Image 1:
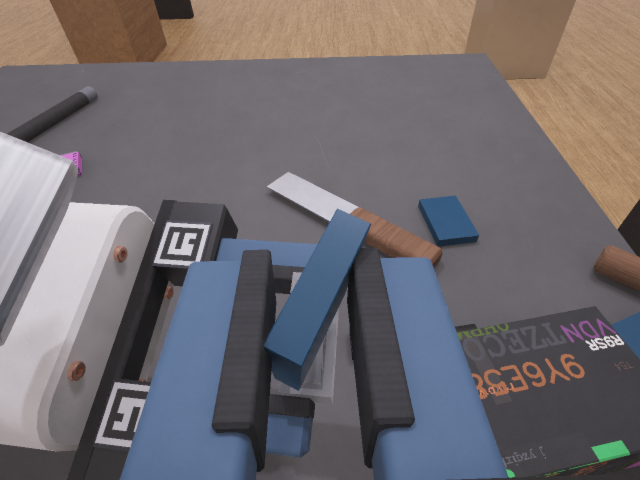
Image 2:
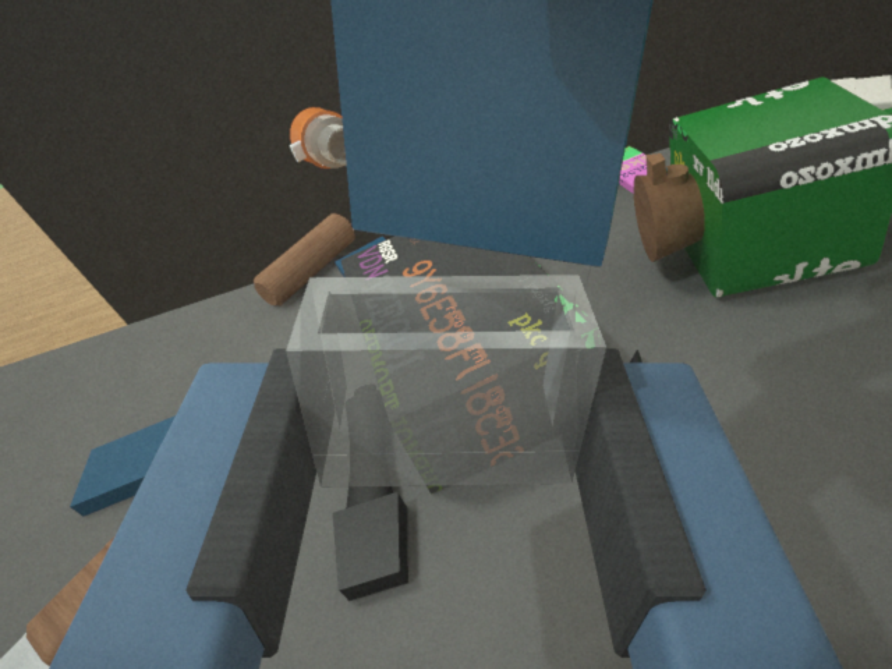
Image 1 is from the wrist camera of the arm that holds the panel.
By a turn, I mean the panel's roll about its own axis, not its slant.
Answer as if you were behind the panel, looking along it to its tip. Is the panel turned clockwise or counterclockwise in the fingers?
Clockwise

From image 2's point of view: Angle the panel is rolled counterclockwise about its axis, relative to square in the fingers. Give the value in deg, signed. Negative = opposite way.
-27

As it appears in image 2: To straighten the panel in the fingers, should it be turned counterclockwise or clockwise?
Counterclockwise
